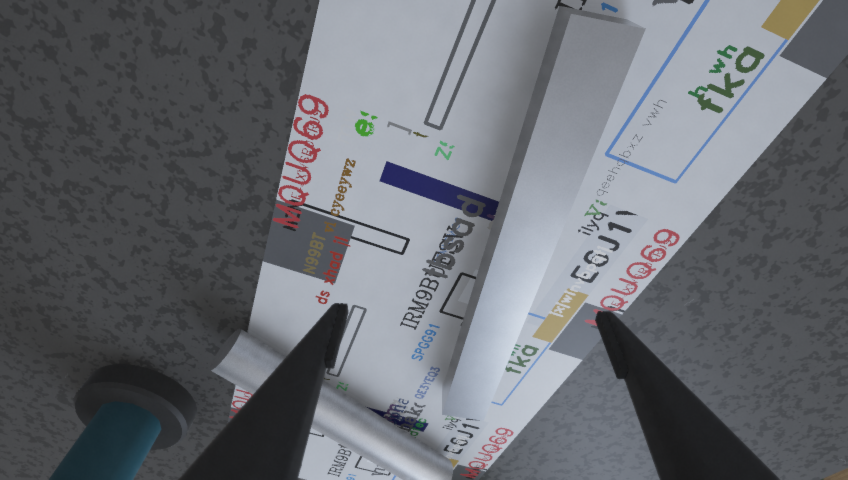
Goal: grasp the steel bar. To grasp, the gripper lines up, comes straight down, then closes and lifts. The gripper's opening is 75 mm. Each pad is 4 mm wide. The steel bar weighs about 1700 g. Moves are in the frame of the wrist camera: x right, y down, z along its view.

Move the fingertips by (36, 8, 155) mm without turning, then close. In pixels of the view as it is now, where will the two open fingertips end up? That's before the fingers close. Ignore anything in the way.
(443, 284) and (560, 288)

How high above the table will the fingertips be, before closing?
6 mm

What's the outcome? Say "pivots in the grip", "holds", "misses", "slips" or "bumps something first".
pivots in the grip
